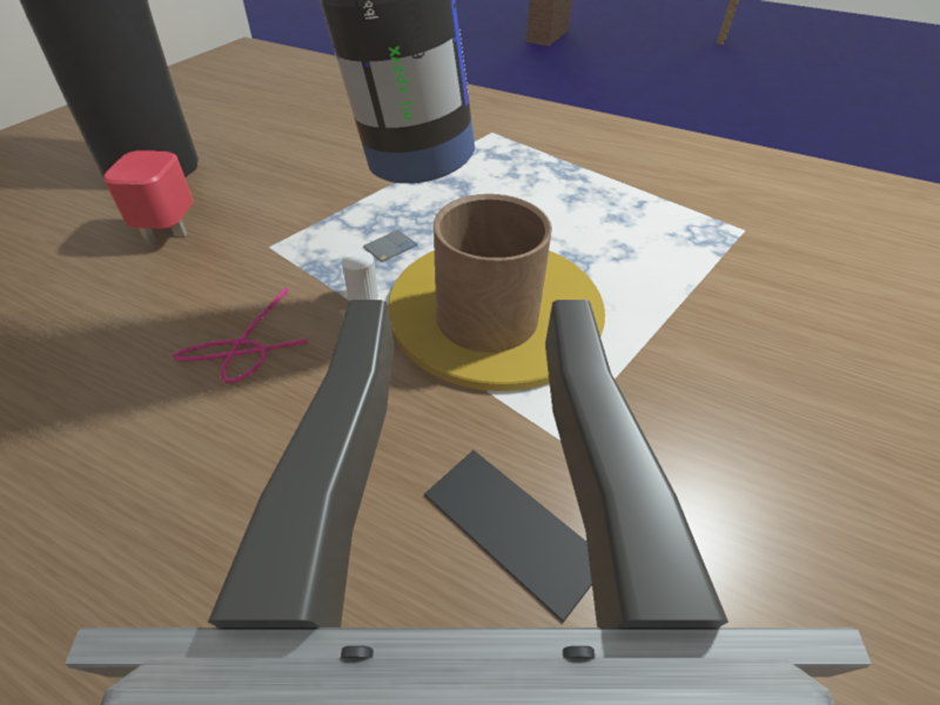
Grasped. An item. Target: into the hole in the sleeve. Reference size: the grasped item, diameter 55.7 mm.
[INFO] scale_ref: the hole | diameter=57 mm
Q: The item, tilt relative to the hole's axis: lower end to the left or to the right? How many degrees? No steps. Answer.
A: 9° right

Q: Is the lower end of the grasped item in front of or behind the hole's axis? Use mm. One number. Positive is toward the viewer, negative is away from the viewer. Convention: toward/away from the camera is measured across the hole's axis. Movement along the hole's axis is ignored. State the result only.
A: -15.2

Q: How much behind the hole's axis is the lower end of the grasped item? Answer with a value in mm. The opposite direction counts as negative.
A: 15.2

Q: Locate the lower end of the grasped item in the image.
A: (422, 157)

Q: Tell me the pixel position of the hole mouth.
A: (492, 223)

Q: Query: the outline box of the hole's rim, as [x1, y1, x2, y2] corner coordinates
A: [439, 196, 545, 255]

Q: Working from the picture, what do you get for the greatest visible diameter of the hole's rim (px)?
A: 106

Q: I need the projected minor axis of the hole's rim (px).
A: 59

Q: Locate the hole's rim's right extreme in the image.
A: (545, 224)

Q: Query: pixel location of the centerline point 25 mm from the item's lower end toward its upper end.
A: (411, 109)

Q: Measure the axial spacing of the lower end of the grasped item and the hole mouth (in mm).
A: 29.5

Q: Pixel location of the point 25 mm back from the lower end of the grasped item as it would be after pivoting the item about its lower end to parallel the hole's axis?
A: (419, 108)

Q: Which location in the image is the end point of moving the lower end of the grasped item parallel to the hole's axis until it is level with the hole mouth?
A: (424, 207)
